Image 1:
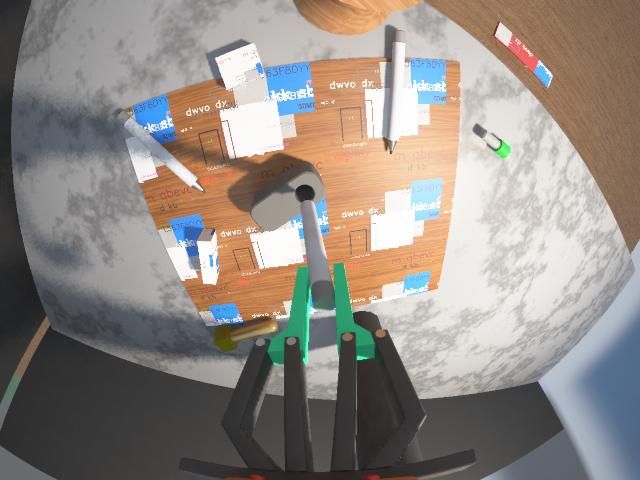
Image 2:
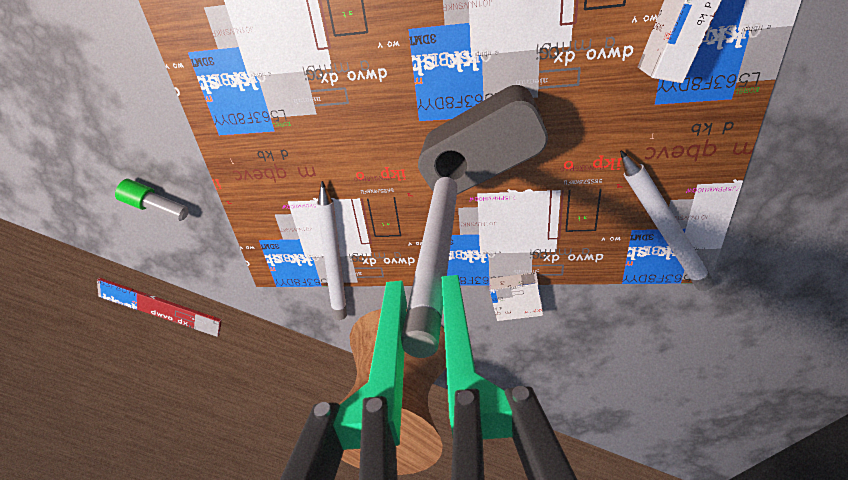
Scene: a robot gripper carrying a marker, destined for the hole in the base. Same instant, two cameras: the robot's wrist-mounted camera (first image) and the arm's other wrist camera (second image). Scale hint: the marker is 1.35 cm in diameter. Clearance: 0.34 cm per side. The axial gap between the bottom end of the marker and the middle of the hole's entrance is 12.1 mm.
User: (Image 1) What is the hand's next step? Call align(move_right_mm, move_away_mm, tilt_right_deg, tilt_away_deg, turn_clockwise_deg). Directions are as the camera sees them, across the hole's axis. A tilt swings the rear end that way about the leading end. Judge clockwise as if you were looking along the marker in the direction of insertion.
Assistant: align(-1.1, 0.2, 0, 0, 0)
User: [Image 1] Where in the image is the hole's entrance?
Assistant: [304, 194]
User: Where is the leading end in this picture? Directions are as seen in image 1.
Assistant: [306, 198]
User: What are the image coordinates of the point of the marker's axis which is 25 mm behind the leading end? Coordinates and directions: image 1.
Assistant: [308, 209]
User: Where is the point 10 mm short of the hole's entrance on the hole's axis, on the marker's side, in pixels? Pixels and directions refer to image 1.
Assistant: [305, 198]
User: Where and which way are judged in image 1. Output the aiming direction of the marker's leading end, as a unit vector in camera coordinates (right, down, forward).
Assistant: [-0.12, -0.54, 0.83]
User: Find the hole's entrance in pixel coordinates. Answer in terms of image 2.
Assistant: [451, 166]
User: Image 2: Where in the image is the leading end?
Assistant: [448, 174]
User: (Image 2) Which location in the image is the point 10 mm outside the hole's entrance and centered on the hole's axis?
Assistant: [450, 172]
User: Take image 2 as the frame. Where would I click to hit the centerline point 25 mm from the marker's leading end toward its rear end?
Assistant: [445, 192]
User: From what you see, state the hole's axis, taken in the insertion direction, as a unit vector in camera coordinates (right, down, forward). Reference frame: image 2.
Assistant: [0.12, -0.55, 0.83]
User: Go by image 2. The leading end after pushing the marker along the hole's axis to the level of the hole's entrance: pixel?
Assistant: [449, 166]
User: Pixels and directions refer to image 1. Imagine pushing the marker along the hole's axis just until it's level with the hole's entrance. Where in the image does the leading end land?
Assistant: [305, 193]
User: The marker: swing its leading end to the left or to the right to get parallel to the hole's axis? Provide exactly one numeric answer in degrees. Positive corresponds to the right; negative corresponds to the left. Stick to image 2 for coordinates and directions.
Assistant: 0
